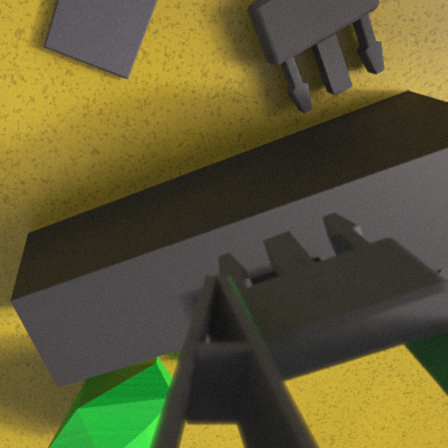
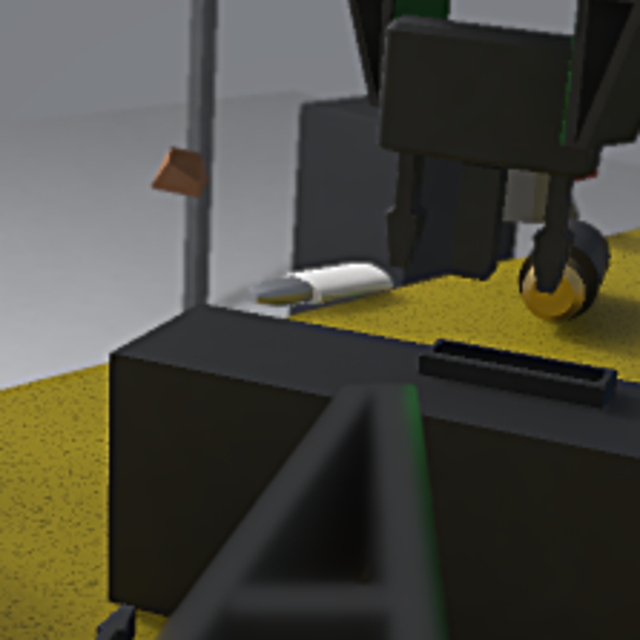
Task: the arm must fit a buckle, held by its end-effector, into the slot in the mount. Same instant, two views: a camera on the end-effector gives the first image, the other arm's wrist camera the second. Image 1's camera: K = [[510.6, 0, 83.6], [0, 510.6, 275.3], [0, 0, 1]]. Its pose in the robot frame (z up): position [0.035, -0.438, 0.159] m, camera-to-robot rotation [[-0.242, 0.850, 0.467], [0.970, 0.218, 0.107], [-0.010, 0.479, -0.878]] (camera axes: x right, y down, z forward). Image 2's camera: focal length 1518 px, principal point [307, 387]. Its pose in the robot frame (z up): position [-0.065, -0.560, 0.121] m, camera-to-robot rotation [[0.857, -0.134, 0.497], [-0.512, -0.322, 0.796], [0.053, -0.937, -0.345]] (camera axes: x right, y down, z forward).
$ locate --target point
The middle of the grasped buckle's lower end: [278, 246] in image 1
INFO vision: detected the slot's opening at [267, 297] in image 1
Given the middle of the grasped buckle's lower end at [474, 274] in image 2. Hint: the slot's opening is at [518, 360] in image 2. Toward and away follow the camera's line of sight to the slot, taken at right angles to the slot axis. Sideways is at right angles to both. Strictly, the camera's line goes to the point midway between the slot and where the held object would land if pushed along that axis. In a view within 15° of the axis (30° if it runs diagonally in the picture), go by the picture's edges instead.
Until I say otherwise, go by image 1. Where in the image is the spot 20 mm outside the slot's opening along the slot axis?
[293, 340]

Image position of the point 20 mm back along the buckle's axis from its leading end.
[311, 291]

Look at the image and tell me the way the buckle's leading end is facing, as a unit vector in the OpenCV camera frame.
[0.05, -0.45, 0.89]

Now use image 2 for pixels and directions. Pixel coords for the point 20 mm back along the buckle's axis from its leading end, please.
[488, 142]

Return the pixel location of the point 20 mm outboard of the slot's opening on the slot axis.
[531, 245]

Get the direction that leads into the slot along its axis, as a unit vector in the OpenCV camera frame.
[-0.05, 0.94, 0.35]

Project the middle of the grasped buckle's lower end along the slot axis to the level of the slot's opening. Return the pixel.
[461, 408]

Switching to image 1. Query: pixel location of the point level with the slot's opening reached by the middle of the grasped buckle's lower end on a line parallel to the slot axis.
[251, 209]

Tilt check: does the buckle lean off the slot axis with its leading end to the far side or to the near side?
far side

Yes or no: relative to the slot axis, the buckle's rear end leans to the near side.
yes

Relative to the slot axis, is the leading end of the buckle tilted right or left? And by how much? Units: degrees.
right, 1 degree

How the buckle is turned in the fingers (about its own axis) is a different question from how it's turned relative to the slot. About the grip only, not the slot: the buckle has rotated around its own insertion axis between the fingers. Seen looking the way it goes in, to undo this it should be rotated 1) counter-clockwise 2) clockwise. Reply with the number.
2

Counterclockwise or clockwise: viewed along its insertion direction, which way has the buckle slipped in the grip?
It has slipped counterclockwise in the grip.

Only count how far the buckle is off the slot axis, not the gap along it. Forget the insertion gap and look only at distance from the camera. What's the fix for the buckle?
Move it away from the camera.

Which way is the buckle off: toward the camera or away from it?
Toward the camera, 25.5 mm.

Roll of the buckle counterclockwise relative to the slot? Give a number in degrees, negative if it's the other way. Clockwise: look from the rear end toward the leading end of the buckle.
+3

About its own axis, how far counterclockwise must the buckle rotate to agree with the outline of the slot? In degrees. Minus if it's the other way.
-3
